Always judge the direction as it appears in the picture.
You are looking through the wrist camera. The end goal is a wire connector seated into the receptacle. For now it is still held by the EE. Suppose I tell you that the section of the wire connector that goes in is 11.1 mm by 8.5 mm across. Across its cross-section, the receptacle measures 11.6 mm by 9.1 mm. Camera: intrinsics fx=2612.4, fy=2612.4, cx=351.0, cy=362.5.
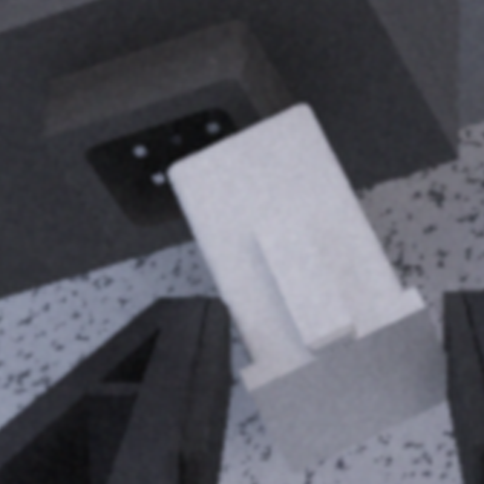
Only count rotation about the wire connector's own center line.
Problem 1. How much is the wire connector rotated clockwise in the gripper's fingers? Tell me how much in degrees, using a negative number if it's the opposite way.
-17.8
